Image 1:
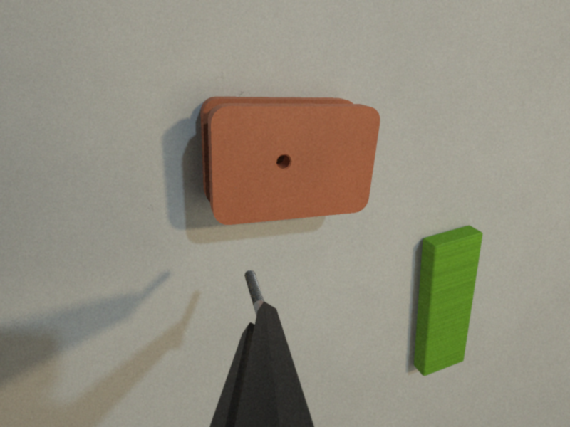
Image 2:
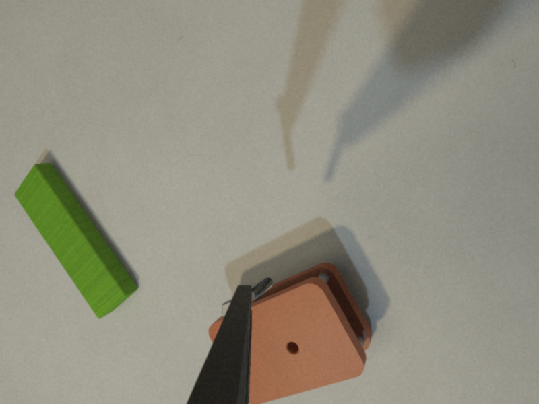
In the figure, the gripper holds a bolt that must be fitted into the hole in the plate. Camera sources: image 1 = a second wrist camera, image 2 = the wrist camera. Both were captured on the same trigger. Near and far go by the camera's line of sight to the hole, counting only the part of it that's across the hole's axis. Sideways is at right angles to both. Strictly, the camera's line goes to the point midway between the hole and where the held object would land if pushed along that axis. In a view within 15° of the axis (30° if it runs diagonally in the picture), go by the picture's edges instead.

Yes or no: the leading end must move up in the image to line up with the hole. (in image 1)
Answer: Yes

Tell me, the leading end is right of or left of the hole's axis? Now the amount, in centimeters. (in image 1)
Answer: Left, 1.94 cm

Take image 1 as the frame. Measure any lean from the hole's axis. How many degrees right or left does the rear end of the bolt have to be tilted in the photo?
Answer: 3° right.

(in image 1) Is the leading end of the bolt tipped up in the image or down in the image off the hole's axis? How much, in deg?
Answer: Up, 4 deg
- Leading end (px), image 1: (249, 274)
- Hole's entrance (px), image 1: (283, 162)
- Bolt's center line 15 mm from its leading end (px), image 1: (258, 301)
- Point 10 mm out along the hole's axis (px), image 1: (292, 169)
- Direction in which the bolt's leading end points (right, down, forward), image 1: [-0.26, -0.46, 0.85]
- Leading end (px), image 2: (268, 282)
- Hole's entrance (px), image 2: (292, 348)
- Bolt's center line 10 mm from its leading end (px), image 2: (258, 290)
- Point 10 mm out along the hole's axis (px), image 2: (284, 361)
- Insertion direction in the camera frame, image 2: [0.38, -0.19, 0.90]
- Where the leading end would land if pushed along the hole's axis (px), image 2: (285, 264)
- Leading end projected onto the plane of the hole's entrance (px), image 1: (238, 248)

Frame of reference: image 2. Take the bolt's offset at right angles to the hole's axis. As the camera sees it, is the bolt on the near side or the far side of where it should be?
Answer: the near side

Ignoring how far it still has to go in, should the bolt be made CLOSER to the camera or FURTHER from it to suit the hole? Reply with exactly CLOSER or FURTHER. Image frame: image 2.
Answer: FURTHER
